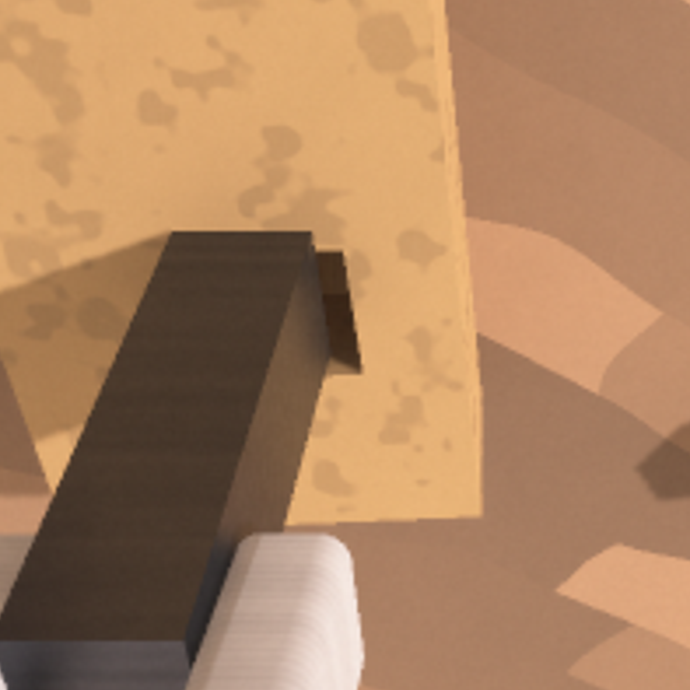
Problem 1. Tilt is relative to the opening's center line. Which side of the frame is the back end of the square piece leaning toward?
Left

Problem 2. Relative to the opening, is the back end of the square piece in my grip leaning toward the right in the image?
No

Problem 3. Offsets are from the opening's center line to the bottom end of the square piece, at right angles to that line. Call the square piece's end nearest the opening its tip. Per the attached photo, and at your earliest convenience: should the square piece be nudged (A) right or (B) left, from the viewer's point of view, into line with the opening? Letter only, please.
A

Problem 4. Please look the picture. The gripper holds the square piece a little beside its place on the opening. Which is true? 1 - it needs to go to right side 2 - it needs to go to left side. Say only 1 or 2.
1

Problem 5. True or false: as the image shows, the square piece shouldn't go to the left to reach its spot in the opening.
True

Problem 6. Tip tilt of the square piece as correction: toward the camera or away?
As correction, the tip should be tilted 5° toward the camera.

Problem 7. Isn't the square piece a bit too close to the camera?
Yes

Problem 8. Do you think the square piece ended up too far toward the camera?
Yes

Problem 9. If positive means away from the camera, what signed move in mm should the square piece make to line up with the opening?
+2.1 mm
